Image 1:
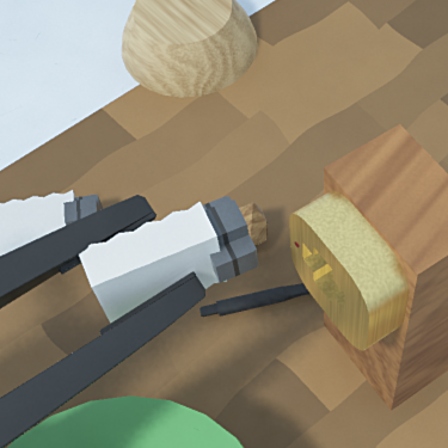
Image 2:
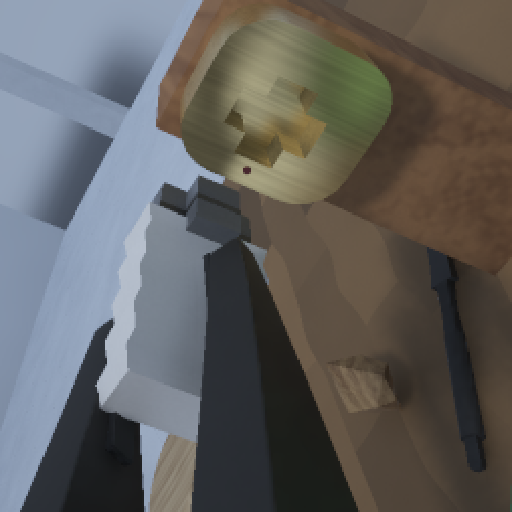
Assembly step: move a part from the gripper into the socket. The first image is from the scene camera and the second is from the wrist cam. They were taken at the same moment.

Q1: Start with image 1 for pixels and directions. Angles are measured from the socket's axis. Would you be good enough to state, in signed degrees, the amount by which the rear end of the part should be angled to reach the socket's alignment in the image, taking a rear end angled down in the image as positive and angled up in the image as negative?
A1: +8°

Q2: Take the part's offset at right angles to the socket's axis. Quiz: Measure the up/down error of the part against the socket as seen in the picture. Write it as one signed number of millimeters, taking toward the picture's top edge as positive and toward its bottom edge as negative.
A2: +23 mm

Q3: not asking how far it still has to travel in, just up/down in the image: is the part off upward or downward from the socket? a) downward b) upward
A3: b

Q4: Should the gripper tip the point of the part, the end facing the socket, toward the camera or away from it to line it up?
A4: Away from it

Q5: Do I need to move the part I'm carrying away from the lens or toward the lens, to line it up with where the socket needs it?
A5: I need to move it toward the lens.

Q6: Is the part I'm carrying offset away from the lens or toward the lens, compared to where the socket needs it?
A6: It's offset away from the lens.

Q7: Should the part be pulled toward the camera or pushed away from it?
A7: pulled
